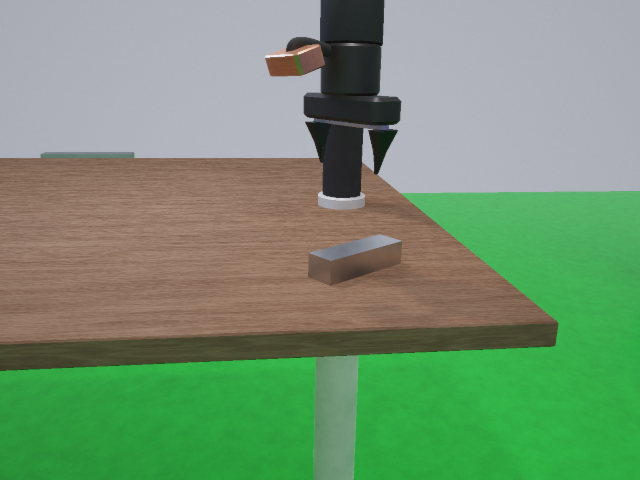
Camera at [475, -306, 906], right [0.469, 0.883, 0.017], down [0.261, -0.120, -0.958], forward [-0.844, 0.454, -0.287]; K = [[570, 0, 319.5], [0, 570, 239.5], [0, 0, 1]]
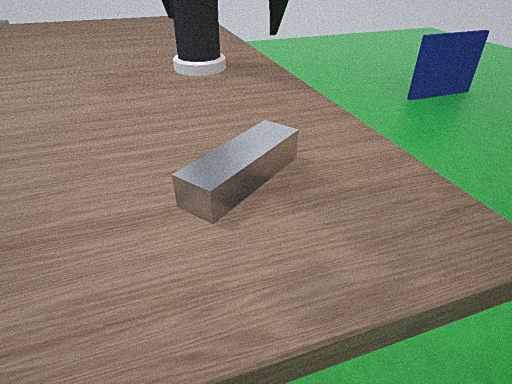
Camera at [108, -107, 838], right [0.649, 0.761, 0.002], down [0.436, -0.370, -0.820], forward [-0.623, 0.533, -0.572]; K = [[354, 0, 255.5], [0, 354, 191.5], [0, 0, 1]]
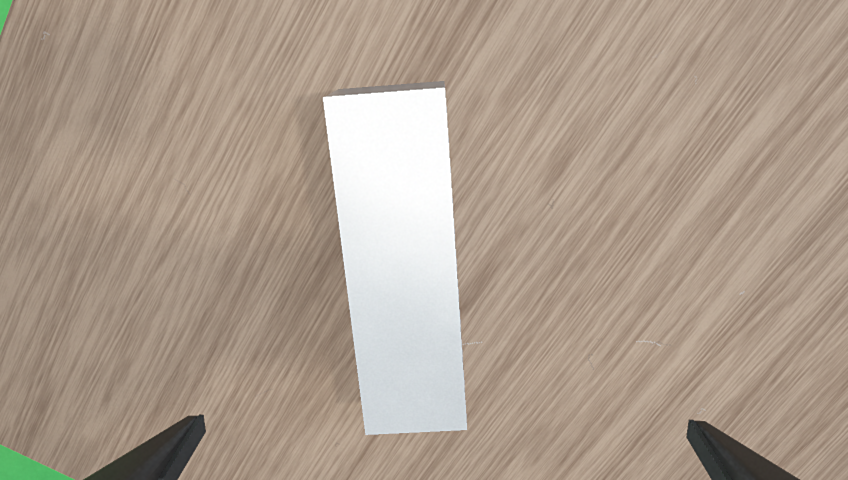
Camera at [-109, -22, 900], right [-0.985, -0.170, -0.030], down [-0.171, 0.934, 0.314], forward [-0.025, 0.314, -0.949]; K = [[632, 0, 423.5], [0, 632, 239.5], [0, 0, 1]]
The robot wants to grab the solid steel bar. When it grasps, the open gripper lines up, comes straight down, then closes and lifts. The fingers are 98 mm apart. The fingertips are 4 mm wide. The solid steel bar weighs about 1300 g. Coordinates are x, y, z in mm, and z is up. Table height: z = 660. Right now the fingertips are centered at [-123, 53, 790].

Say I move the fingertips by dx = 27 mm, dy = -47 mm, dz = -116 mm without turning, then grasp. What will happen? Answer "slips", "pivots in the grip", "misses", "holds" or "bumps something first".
pivots in the grip

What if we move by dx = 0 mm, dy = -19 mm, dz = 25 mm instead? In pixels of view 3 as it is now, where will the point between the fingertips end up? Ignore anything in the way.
[464, 416]

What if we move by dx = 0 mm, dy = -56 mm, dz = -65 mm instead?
[480, 112]

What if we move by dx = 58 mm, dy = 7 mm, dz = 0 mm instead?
[155, 407]
